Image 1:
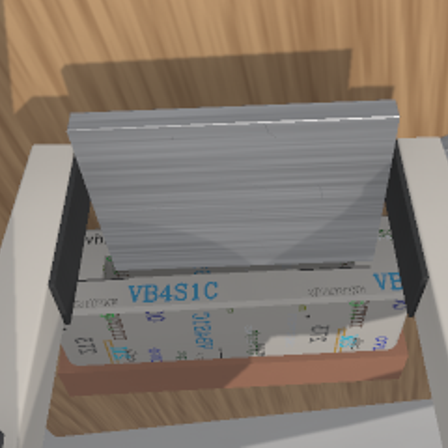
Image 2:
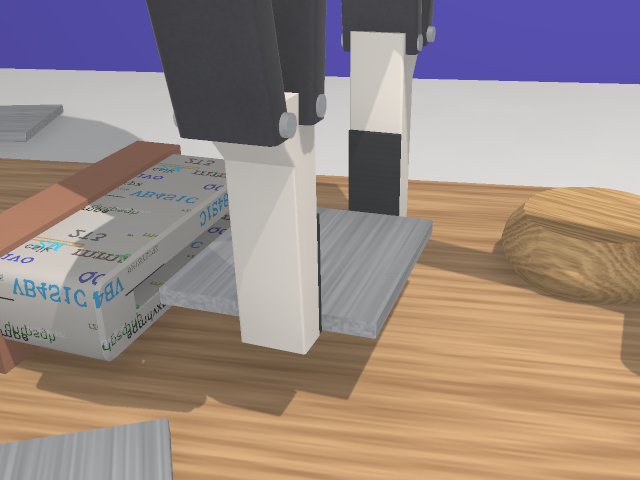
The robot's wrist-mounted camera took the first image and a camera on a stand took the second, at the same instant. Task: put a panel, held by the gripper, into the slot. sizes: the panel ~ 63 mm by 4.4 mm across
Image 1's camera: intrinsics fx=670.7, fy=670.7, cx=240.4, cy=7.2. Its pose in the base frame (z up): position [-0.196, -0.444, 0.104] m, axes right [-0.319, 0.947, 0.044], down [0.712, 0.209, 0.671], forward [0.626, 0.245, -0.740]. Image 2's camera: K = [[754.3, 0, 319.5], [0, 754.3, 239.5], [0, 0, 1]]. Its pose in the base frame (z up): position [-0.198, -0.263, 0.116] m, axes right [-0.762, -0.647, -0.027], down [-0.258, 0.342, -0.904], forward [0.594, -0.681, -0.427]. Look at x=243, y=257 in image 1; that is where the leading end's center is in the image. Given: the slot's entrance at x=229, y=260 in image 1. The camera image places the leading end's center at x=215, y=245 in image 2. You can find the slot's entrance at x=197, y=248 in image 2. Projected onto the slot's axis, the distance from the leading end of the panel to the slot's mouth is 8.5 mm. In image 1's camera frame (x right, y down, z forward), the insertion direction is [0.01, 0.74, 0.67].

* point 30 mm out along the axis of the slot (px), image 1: x=226, y=196
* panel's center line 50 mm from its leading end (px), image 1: x=234, y=133
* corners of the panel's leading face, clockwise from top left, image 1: x=117, y=254, x=370, y=244, x=373, y=261, x=115, y=271
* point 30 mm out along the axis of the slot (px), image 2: x=291, y=262
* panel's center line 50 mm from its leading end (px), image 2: x=386, y=268
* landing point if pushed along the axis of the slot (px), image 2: x=189, y=241
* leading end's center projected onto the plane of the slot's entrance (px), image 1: x=244, y=273

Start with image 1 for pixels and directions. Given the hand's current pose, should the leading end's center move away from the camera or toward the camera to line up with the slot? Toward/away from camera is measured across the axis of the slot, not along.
away

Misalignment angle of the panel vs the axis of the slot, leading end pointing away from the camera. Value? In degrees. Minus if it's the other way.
0

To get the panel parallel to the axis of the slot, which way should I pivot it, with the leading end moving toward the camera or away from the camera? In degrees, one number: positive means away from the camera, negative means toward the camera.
0

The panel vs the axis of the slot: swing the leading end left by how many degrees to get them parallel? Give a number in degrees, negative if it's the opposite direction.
2

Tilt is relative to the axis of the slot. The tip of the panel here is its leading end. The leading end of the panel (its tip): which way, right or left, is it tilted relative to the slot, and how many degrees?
Right, 2°

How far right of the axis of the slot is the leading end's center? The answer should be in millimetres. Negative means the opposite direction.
4

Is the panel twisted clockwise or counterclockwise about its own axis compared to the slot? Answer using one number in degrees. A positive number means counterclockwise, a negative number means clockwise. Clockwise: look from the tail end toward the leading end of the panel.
-1

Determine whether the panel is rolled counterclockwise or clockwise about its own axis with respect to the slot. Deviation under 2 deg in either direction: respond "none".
none
